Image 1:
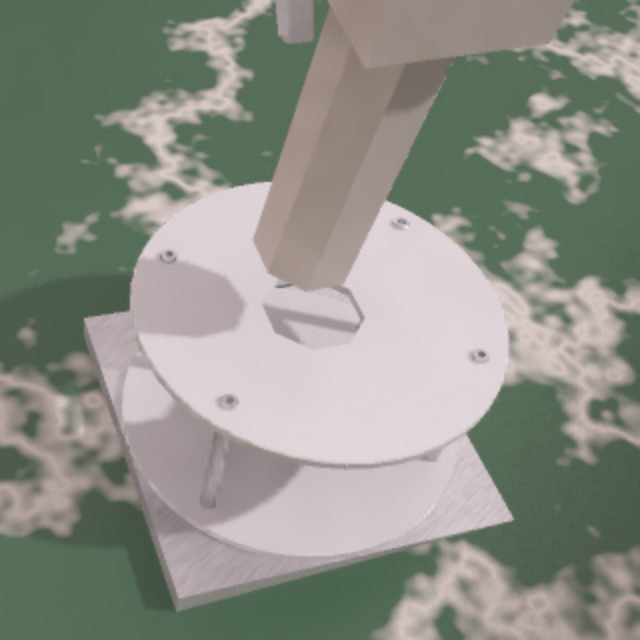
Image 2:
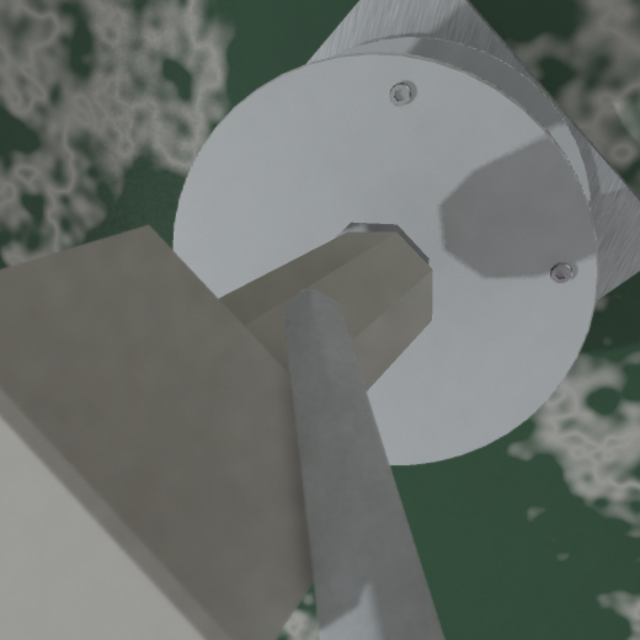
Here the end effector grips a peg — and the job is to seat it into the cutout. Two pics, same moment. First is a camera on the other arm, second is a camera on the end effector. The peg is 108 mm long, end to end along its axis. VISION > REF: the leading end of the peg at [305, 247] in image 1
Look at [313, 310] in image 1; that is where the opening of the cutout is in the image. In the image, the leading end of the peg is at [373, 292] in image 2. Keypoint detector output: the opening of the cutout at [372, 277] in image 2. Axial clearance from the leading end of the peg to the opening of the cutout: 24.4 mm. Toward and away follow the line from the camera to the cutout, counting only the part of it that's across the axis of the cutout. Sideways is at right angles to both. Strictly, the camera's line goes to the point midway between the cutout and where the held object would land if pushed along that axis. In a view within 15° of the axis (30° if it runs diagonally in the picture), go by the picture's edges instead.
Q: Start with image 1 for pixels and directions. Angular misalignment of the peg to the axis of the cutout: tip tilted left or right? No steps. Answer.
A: left

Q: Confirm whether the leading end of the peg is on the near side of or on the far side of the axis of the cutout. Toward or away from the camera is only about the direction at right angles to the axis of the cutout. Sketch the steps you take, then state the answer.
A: Image 1: tip at [305, 247], cutout at [313, 310]
Image 2: tip at [373, 292], cutout at [372, 277]
Let g be the gap along the axis, d the offset away from image 1's camera, and s the offset to the right in image 1
s ≈ -6.2 mm
In image 1 it looks 14.4 mm out along the axis: 0.72 g + 0.7 d + 0.01 s = 14.4
In image 2 it looks 1.7 mm across the axis (right is positive): 0.67 d - 0.75 s = 1.7
Solving: g = 24.4 mm, d = -4.4 mm
=> near side

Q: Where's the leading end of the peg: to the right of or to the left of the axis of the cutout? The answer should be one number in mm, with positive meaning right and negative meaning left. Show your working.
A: Tip at [305, 247], cutout at [313, 310]
Gap along the axis ≈ 24.4 mm
Pushed straight in, it lands at [288, 315]
Its miss has a component of 22.9 px left
Scale that way ≈ 3.71 px/mm
Offset = 22.9 / 3.71 = 6.2 mm
=> -6.2

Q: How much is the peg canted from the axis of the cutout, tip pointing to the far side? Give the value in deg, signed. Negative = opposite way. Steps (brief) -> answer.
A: Tip at [305, 247]
50 mm back along its center line: [369, 92]
If it were straight, that would be at [352, 67]
The difference has a component of 17.3 px to the near side
At about 2.79 px/mm, that's 17.3 / 2.79 = 6.2 mm
Its tail end leans asin(6.2 / 50) = 7° that way, so its tip points to the far side
=> 7
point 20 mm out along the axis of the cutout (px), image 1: [329, 255]
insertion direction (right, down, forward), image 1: [-0.12, 0.56, 0.82]
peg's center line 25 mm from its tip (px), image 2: [329, 326]
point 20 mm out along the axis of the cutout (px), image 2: [354, 307]
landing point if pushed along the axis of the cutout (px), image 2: [394, 256]
